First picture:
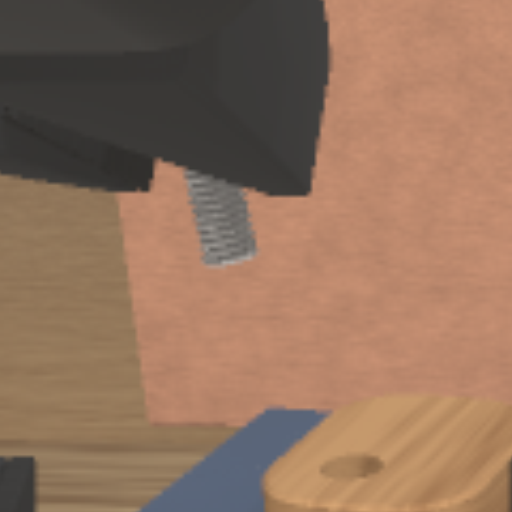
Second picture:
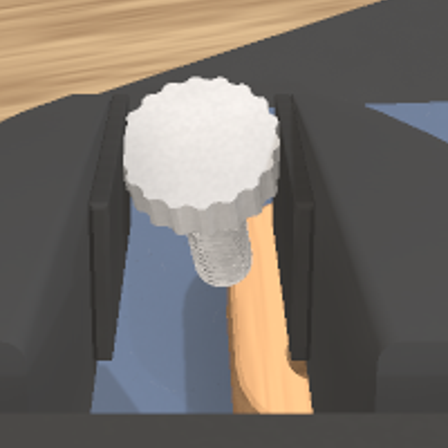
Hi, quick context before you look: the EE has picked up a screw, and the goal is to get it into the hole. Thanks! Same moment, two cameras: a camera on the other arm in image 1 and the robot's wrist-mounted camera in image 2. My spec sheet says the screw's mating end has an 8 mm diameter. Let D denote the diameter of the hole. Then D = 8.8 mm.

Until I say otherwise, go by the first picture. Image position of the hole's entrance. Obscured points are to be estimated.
(351, 466)
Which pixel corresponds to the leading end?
(231, 258)
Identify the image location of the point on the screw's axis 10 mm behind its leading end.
(215, 187)
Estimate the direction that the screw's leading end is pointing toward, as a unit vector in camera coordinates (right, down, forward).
[0.22, 0.94, 0.26]
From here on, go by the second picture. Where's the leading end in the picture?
(224, 262)
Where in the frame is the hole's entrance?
(314, 353)
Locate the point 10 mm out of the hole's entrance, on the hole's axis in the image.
(318, 322)
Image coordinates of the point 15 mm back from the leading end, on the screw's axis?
(211, 200)
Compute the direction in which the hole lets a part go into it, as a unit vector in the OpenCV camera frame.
[0.00, 0.68, 0.73]
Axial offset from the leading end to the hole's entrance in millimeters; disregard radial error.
29.8 mm
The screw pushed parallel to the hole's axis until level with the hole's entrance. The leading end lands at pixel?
(221, 363)
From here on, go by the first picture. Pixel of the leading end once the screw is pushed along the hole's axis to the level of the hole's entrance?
(255, 461)
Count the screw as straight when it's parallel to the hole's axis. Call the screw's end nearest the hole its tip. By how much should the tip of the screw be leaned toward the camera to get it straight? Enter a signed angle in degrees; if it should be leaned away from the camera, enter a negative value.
-3.1°
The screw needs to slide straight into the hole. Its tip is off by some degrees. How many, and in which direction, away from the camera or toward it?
3.1 degrees, toward the camera.
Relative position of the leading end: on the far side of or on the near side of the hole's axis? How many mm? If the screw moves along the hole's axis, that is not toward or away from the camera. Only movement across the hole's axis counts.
5.9 mm to the far side
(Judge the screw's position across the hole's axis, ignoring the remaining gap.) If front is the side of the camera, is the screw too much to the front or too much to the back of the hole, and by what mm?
Too much to the back, 5.9 mm.
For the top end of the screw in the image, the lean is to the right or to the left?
left
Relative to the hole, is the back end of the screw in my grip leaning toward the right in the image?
No
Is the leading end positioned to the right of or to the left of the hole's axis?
Left
